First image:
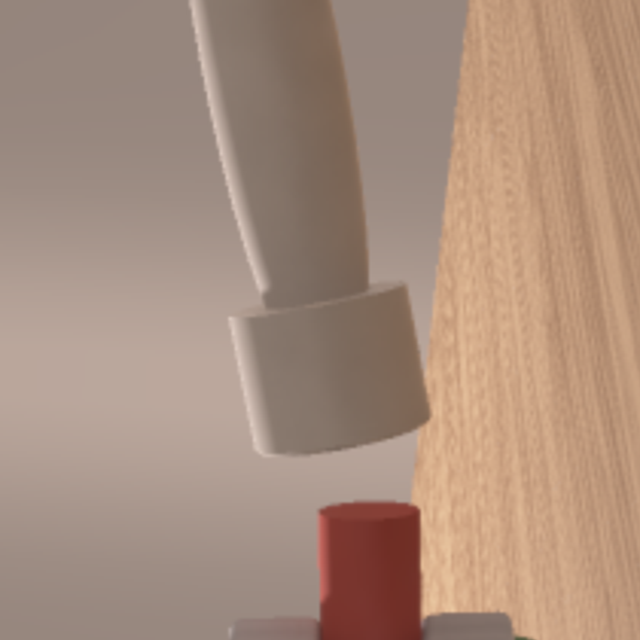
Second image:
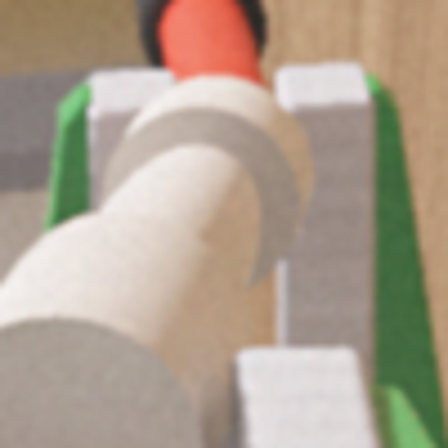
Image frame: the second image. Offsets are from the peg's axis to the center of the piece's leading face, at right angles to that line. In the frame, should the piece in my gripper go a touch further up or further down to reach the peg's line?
down
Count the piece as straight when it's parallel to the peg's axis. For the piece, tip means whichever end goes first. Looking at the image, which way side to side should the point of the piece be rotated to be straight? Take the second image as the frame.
Left
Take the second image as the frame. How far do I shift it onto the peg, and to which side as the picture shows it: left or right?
1.5 mm to the right
